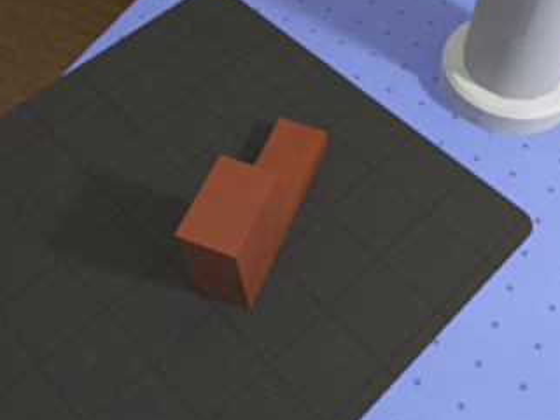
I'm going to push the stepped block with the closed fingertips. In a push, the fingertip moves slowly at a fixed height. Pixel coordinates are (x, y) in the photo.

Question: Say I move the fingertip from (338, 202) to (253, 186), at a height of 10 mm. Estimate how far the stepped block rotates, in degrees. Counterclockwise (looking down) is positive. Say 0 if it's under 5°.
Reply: 30
